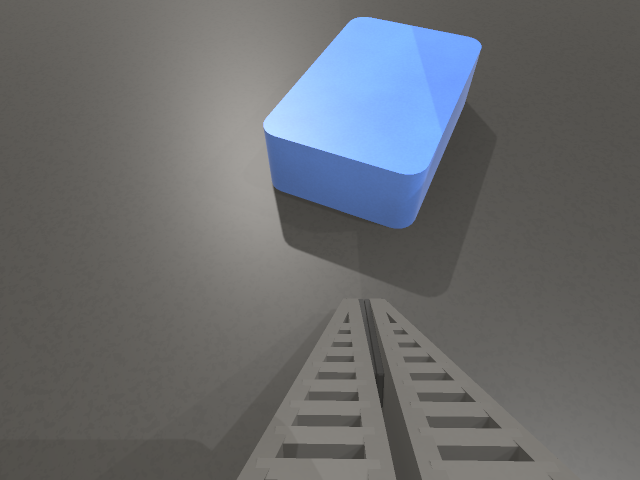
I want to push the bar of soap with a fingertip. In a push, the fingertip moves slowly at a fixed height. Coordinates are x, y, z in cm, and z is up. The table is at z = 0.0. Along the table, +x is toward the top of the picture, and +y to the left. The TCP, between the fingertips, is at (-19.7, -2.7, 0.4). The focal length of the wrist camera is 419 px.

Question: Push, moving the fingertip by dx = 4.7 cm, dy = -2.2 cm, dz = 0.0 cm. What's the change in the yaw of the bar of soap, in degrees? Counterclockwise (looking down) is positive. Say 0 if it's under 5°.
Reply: 8

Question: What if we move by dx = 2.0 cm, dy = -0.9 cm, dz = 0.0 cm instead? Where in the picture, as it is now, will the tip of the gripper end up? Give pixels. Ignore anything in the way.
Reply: (385, 255)

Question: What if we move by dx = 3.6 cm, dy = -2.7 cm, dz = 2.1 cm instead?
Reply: (446, 177)

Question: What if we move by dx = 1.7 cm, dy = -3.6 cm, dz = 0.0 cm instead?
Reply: (470, 264)
